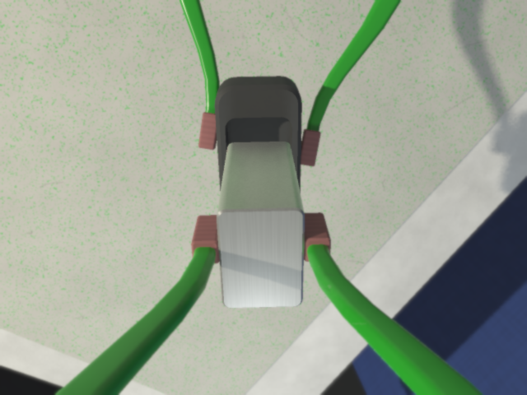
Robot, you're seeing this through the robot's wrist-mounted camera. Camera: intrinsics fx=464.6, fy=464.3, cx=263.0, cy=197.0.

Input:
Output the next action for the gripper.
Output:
It's lined up and straight, so slide it straight in.
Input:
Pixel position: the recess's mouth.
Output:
(259, 159)
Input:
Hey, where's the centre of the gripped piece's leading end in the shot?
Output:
(259, 182)
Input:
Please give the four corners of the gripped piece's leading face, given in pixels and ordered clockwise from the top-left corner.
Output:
(228, 143), (289, 142), (288, 217), (232, 219)
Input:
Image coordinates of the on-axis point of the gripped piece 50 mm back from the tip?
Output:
(261, 259)
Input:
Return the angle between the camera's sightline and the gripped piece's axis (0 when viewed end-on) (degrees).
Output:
24°
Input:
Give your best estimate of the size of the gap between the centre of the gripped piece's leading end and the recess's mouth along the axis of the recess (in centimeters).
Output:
2.2 cm
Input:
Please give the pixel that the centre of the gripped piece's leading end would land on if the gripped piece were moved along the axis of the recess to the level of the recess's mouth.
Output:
(259, 159)
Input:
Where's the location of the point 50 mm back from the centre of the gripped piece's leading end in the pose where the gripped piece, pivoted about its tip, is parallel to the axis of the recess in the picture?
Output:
(261, 259)
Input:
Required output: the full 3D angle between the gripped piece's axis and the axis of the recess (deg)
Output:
0°
